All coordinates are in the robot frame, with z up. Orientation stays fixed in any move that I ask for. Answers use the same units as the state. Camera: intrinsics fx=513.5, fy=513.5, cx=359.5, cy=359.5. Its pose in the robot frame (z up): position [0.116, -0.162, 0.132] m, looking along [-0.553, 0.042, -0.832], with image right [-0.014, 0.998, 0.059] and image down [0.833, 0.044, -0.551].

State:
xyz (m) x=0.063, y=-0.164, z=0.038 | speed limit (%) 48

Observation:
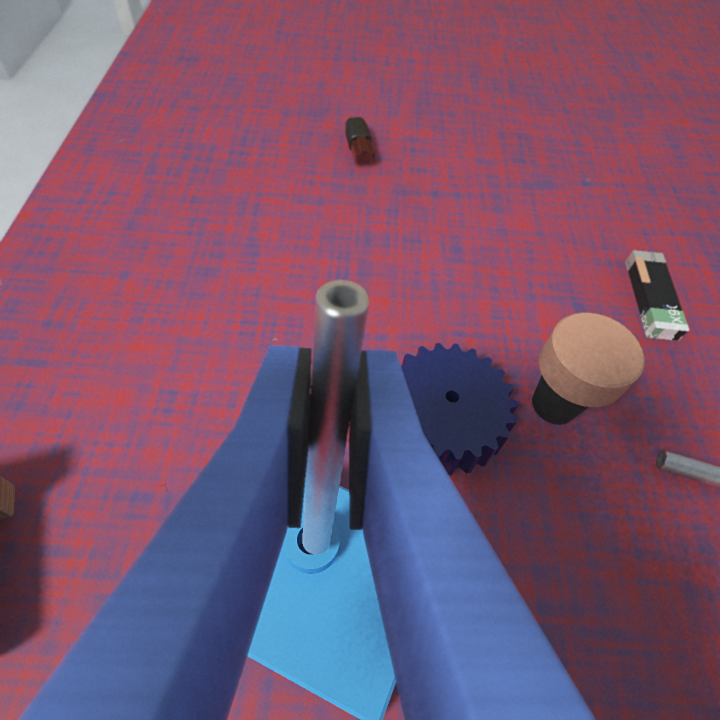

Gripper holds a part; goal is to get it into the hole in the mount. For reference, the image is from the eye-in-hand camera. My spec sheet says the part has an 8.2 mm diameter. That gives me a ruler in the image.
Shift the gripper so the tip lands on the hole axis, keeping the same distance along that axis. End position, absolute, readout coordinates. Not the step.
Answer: x=0.061, y=-0.166, z=0.038
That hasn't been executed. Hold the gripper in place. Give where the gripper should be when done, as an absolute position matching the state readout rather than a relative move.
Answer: x=0.063, y=-0.164, z=0.038
